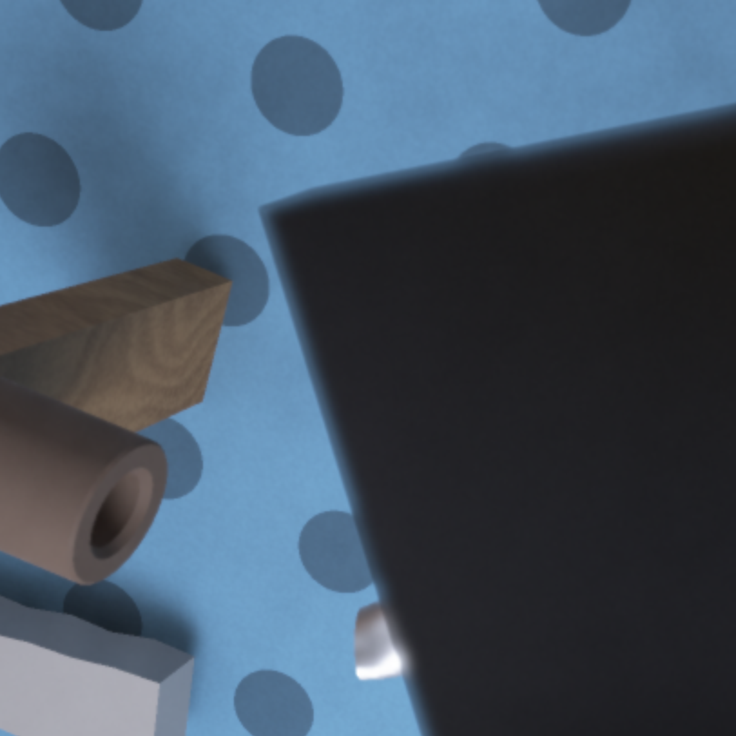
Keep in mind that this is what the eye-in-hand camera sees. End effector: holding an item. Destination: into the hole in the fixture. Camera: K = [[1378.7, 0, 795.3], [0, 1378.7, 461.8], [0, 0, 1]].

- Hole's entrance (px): [122, 513]
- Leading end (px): [361, 643]
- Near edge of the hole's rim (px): [105, 506]
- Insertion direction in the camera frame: [-0.92, -0.38, 0.01]
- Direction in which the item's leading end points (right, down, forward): [-0.98, 0.18, 0.05]
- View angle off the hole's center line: 66 deg
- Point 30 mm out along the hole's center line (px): [363, 614]

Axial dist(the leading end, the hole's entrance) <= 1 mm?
No
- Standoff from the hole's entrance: 31.9 mm
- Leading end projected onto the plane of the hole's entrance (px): [99, 532]

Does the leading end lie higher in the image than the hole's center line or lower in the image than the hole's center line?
Lower

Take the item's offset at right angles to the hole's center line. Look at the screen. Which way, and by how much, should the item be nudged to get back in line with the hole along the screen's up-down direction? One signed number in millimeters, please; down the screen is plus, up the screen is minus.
-2.9 mm

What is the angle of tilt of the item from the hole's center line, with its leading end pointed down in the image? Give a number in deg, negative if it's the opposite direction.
31

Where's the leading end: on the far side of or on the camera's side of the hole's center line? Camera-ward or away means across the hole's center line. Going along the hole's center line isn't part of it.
Camera's side

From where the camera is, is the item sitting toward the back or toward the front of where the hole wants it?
front

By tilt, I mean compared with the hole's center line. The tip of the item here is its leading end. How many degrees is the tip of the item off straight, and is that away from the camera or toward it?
11°, away from the camera

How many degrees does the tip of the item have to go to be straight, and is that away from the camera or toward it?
11°, toward the camera
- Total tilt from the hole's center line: 33 deg
